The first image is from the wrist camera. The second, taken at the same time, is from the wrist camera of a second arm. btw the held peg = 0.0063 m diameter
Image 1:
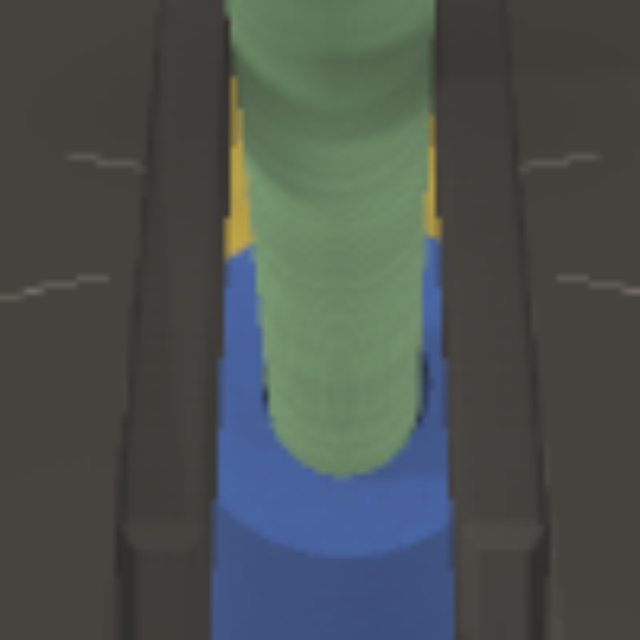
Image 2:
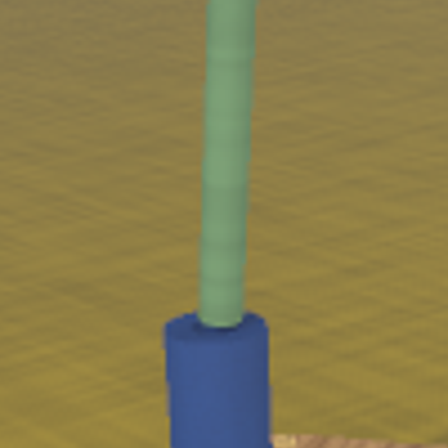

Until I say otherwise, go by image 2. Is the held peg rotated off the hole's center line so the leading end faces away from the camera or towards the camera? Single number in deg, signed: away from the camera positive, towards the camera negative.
5
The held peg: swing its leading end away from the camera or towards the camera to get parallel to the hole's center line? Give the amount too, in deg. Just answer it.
Towards, 5 degrees
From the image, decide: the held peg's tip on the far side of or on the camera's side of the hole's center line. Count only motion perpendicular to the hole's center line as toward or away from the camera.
Camera's side
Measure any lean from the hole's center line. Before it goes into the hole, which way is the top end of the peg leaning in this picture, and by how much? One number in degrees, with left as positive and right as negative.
-5°
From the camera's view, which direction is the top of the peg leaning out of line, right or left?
Right
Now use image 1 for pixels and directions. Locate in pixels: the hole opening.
[346, 382]
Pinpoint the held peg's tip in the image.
[343, 399]
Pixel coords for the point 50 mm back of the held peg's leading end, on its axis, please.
[334, 108]
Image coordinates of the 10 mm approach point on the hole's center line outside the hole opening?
[345, 307]
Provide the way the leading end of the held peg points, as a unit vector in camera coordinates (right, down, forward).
[0.01, 0.41, 0.91]
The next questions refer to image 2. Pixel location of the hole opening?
[215, 325]
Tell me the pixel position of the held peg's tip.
[220, 317]
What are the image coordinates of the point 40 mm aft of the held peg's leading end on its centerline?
[231, 27]
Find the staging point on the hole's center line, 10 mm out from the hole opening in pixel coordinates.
[211, 256]
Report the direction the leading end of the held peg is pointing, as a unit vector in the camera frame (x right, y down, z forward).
[-0.01, 0.86, 0.51]
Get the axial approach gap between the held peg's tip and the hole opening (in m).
0.001 m
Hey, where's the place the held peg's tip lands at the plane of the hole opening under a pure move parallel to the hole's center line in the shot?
[220, 327]
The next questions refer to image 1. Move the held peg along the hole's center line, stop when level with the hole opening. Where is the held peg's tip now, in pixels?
[343, 410]
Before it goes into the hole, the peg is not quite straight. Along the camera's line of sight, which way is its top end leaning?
Toward the camera
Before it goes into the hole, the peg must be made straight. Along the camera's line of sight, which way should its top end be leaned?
Away from the camera
